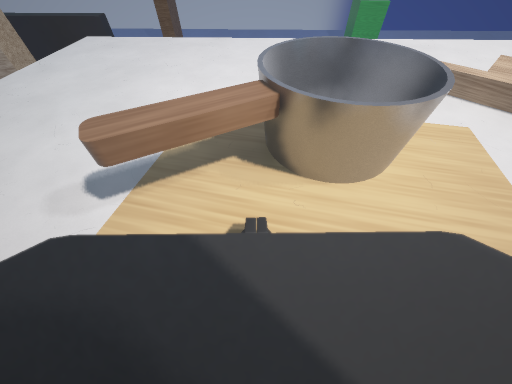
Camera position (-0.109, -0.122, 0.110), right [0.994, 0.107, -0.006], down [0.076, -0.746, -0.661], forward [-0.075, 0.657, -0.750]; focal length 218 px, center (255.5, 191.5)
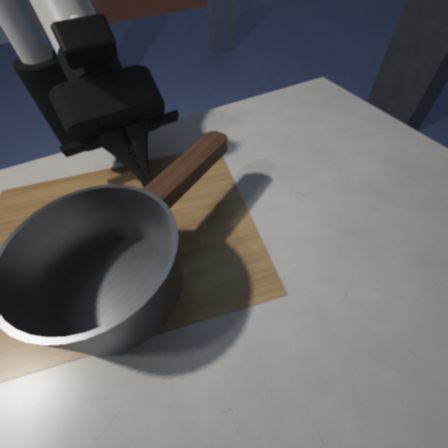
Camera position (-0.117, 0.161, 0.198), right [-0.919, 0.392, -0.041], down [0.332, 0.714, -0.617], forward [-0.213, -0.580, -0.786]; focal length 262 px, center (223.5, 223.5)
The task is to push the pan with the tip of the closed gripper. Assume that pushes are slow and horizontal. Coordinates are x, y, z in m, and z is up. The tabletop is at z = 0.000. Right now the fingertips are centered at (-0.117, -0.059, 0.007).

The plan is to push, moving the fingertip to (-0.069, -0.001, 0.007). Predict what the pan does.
It slides, and turns counterclockwise by about 10° (seen from above).

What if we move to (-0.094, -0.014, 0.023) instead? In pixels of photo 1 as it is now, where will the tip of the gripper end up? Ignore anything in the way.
(299, 156)

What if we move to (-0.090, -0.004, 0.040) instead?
(310, 123)
